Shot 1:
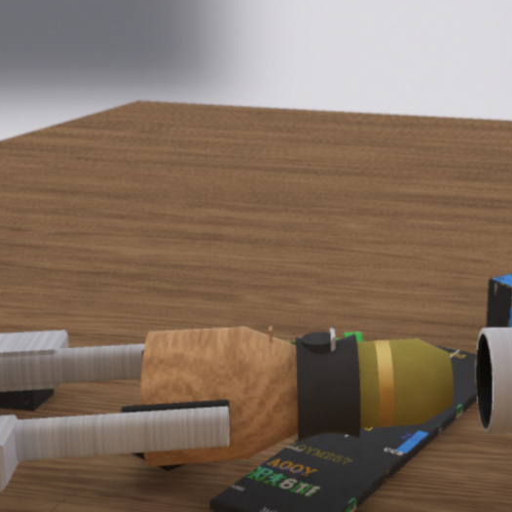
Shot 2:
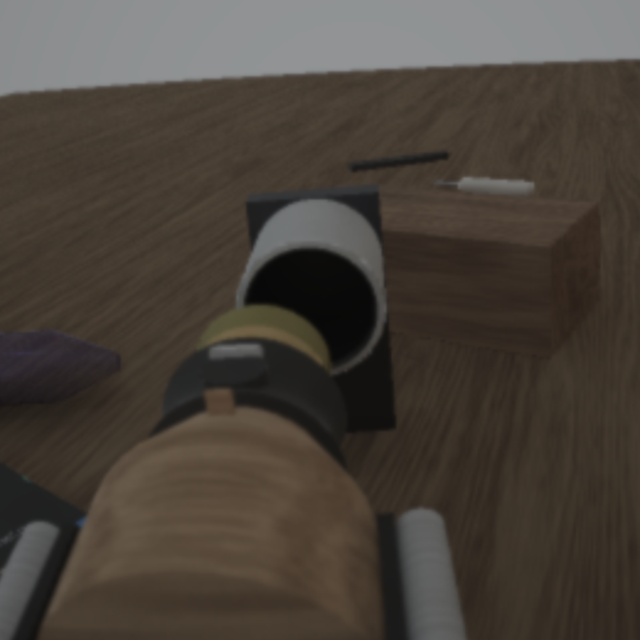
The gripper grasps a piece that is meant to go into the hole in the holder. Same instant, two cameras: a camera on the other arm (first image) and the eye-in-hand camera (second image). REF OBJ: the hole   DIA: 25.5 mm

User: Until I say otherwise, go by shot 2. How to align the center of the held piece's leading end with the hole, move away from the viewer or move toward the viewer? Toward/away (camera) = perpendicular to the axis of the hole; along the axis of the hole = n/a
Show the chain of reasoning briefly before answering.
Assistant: Shot 2: leading end at (266, 346), hole at (310, 311)
Shot 1: leading end at (448, 379), hole at (484, 380)
Let g be the gap along the axis, d the offset away from shot 2's camera, and s the offset to the right in shot 2
s ≈ -7.2 mm
In shot 2 it looks 8.0 mm out along the axis: 0.38 g + 0.92 d + 0.05 s = 8.0
In shot 1 it looks 10.6 mm out along the axis: 0.98 g + 0.11 d - 0.13 s = 10.6
Solving: g = 9.3 mm, d = 5.3 mm
So: Toward

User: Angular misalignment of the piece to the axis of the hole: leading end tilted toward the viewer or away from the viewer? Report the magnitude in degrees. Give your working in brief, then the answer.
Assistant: Leading end at (266, 346)
50 mm back along its center line: (240, 499)
If it were straight, that would be at (229, 492)
The difference has a component of 4.2 px away from the viewer
At about 5.63 px/mm, that's 4.2 / 5.63 = 0.7 mm
Its back end leans asin(0.7 / 50) = 1° that way, so its leading end points toward the viewer
So: Toward, 1°

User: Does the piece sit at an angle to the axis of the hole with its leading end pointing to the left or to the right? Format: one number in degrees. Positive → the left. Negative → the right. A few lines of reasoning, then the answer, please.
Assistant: Leading end at (266, 346)
50 mm back along its center line: (240, 499)
If it were straight, that would be at (229, 492)
The difference has a component of 12.5 px to the right
At about 7.17 px/mm, that's 12.5 / 7.17 = 1.7 mm
Its back end leans asin(1.7 / 50) = 2° that way, so its leading end points to the left
So: +2
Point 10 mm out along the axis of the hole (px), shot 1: (450, 381)
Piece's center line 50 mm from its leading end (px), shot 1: (281, 389)
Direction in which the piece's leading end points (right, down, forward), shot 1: [0.99, -0.02, 0.17]
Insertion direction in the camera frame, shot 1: [0.99, 0.01, 0.15]
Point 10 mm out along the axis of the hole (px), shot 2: (307, 331)
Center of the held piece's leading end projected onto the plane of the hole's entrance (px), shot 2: (270, 327)
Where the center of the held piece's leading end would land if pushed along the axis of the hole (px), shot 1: (478, 378)
